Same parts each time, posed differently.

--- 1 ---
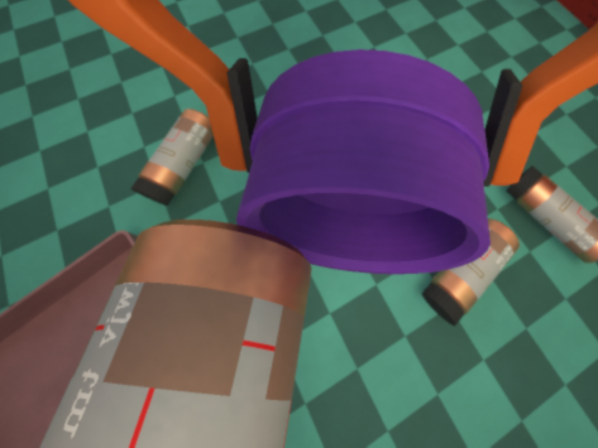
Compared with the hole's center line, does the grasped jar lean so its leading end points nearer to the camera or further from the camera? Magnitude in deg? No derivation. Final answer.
2° further
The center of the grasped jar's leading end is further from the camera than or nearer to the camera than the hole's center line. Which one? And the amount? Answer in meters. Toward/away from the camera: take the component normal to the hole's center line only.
0.016 m further
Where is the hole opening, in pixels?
(360, 242)
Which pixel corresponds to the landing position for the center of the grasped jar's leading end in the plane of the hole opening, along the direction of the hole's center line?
(232, 244)

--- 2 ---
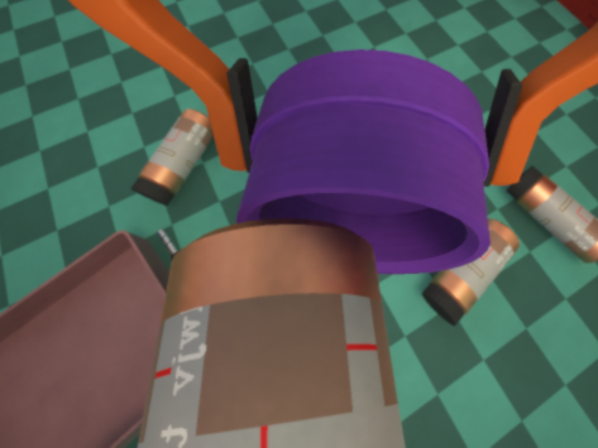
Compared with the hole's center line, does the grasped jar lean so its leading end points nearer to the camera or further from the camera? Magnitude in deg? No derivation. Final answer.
4° further
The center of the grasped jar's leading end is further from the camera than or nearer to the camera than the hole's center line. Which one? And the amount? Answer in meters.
0.003 m further
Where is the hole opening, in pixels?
(360, 242)
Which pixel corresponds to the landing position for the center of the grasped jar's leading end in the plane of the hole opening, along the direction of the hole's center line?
(282, 236)

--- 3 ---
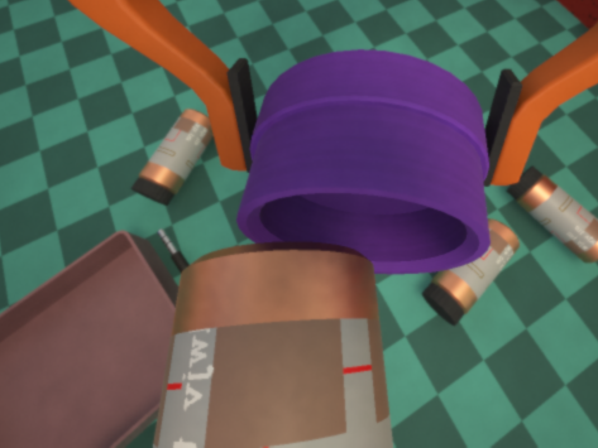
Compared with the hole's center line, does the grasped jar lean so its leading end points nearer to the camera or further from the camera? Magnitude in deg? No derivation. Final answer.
1° nearer
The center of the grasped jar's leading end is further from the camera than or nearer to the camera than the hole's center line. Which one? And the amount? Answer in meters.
0.007 m further
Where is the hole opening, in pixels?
(360, 242)
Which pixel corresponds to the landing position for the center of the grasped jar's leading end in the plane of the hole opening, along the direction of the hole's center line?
(286, 242)

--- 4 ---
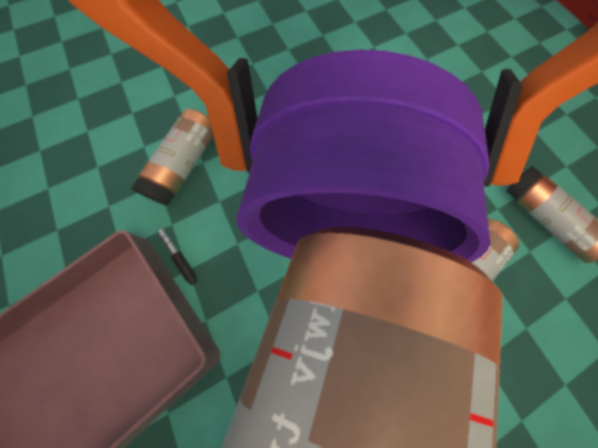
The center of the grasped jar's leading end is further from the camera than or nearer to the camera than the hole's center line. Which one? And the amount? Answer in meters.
0.001 m nearer
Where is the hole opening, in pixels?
(360, 242)
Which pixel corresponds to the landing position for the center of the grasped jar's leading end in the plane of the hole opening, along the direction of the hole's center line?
(395, 243)

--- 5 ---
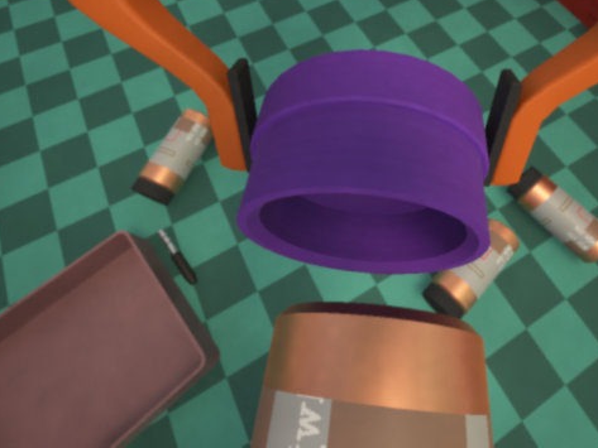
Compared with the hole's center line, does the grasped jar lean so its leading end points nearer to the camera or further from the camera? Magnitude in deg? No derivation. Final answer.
0°
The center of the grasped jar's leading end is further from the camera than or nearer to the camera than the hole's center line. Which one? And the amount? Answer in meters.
0.005 m further
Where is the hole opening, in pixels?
(360, 242)
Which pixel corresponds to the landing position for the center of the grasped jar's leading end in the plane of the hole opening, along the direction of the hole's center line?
(380, 251)

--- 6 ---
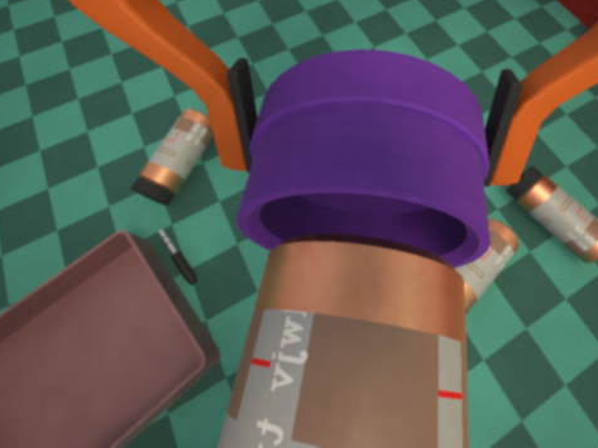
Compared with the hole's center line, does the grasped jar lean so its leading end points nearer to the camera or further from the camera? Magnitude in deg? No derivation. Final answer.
1° nearer
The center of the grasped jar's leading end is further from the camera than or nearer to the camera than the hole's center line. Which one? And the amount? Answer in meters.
0.002 m further
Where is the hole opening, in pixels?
(360, 242)
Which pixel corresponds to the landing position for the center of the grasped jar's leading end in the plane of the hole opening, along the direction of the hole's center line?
(366, 246)

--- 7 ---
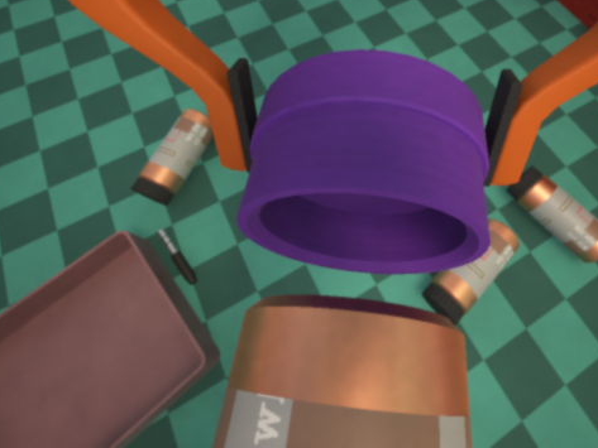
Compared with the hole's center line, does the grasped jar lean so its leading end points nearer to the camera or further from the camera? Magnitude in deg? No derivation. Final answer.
0°
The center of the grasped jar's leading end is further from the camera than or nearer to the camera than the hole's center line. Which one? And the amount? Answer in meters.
0.000 m
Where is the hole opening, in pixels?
(360, 242)
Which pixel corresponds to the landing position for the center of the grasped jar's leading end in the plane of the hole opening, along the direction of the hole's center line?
(360, 242)

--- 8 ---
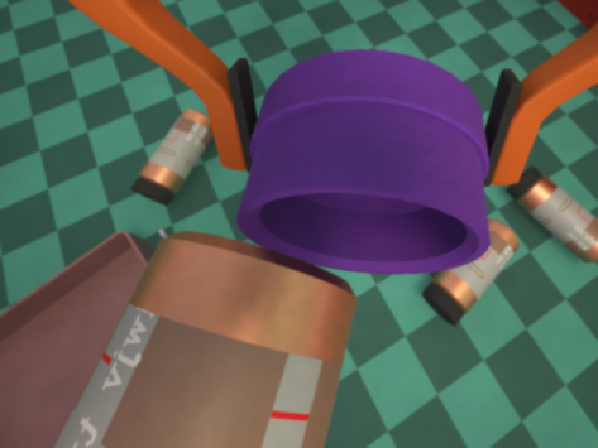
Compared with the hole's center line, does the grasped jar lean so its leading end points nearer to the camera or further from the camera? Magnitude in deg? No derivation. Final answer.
5° nearer
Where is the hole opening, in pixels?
(360, 242)
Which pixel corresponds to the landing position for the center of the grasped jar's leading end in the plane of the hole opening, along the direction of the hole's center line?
(271, 233)
